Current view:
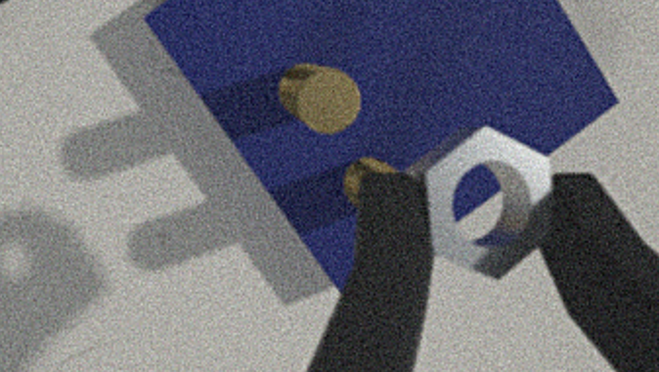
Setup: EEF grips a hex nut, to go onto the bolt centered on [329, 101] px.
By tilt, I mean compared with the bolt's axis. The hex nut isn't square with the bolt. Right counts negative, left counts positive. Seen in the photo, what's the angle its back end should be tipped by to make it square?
6°

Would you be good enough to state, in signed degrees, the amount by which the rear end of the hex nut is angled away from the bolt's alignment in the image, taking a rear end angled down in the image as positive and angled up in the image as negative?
-6°

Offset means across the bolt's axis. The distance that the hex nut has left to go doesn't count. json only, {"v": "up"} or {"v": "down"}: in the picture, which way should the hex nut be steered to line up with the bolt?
{"v": "up"}

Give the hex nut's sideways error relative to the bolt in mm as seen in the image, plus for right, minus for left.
+17.1 mm

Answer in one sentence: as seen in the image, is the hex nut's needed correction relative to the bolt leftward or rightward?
Its needed correction is leftward.

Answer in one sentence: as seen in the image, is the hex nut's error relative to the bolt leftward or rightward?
Its error is rightward.
